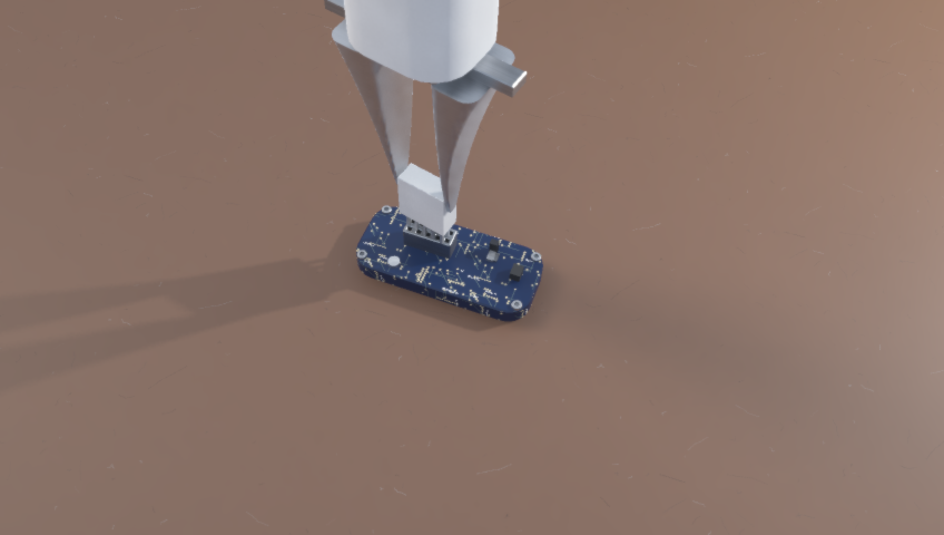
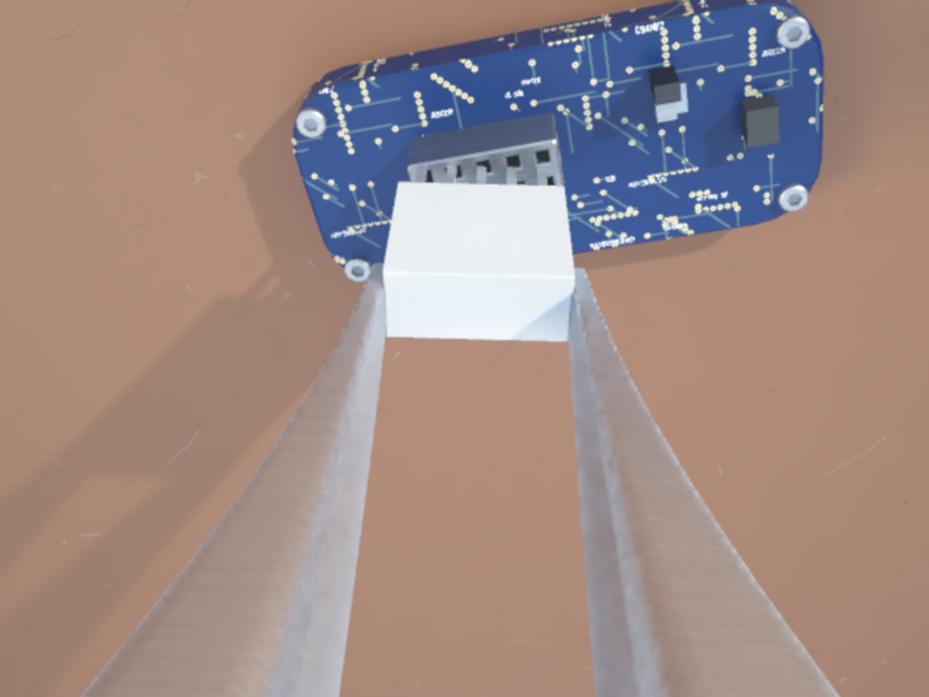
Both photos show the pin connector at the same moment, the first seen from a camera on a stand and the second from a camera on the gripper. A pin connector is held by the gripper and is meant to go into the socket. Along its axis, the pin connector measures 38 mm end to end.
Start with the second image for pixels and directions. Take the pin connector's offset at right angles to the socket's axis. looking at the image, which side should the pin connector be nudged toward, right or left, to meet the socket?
right
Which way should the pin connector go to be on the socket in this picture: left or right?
right
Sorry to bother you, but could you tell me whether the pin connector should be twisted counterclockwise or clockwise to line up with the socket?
Counterclockwise
